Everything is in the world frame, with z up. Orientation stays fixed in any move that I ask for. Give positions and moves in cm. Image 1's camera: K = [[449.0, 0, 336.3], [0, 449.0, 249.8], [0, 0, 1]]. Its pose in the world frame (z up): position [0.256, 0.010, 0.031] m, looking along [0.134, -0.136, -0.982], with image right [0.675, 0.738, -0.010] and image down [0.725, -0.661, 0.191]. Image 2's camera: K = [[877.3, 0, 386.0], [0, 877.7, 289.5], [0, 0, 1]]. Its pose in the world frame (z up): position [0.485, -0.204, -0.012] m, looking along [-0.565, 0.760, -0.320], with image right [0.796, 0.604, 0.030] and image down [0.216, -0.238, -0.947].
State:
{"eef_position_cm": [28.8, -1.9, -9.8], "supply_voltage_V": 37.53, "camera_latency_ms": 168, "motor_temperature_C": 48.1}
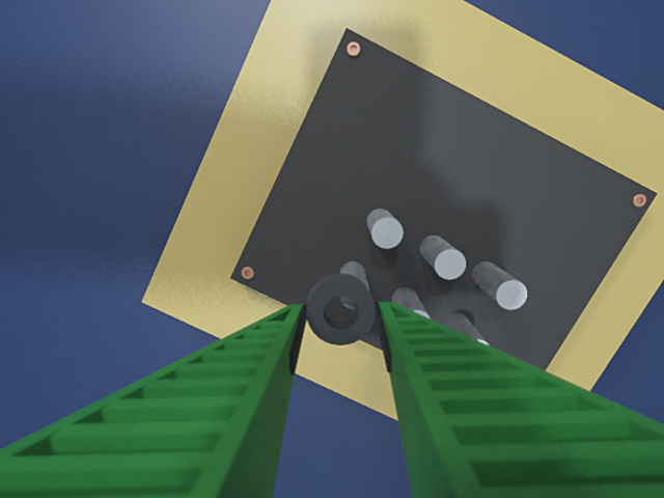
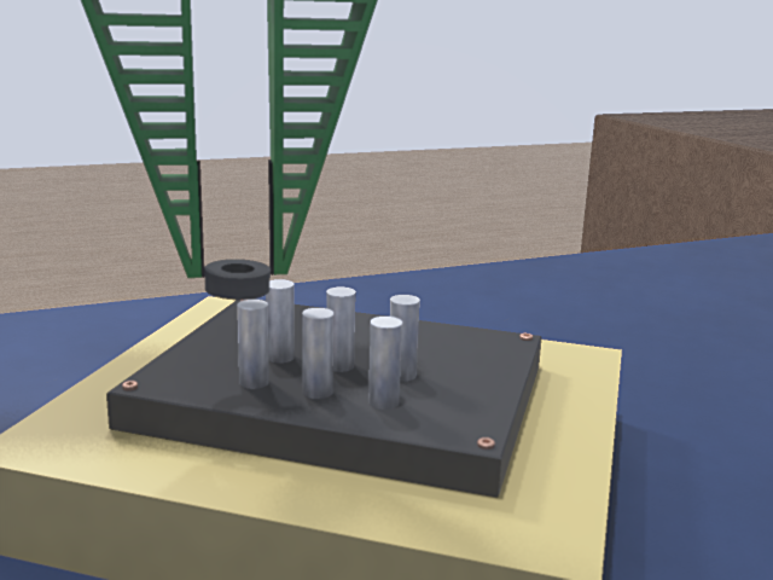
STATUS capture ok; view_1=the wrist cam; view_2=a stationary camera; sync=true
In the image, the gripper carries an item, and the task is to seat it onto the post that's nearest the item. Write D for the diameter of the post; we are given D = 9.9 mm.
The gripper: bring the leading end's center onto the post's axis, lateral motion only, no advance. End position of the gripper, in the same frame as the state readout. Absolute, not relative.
[29.0, -1.4, -9.8]
